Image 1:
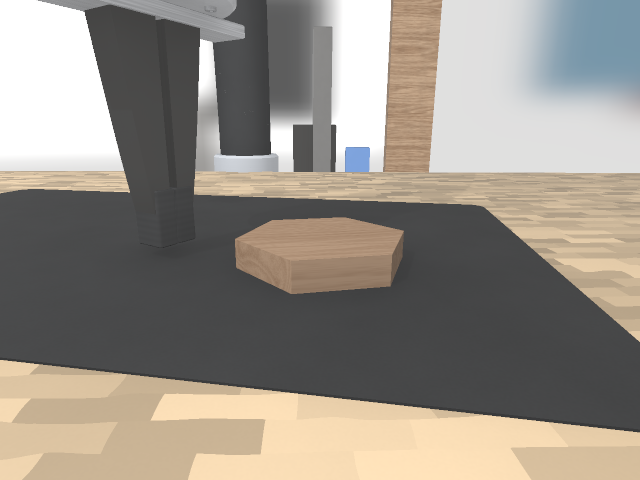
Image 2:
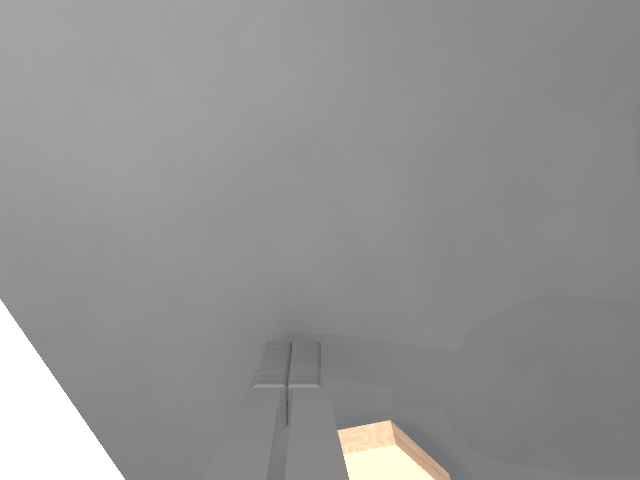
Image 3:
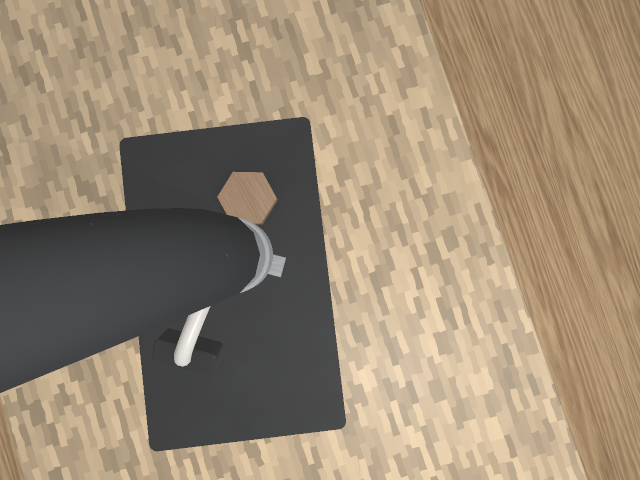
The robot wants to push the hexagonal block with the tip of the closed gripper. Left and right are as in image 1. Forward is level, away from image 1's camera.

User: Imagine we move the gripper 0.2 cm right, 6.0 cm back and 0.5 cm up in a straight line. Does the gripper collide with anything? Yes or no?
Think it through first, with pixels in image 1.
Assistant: Path of the gripper's tip: [168, 240] to [108, 276]
Height above the table: 0.6 cm to 1.1 cm
Nothing is in the way.
Answer: No
